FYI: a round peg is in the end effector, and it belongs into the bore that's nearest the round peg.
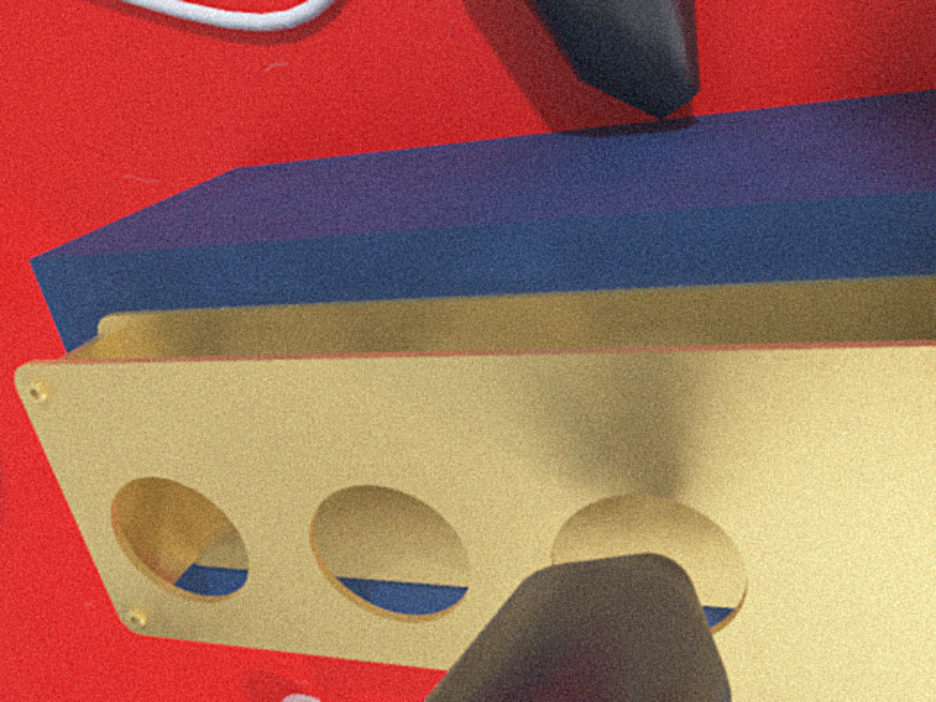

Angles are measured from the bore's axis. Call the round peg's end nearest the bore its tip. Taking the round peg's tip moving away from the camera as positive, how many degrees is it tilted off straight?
3°

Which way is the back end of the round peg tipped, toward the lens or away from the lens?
Toward the lens

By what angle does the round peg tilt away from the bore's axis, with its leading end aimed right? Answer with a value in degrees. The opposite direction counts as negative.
15

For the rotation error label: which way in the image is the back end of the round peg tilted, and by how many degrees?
Left, 15°

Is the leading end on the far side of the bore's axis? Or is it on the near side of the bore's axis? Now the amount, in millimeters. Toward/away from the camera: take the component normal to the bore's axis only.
near side, 7.5 mm

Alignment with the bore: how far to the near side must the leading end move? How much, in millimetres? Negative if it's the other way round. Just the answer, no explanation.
-7.5
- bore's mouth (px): [645, 574]
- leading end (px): [658, 584]
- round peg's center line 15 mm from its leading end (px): [620, 648]
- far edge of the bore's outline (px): [636, 643]
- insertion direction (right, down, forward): [0.28, -0.44, 0.85]
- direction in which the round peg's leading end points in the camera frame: [0.52, -0.35, 0.78]
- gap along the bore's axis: 10.3 mm
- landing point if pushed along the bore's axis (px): [663, 540]
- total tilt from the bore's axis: 15°
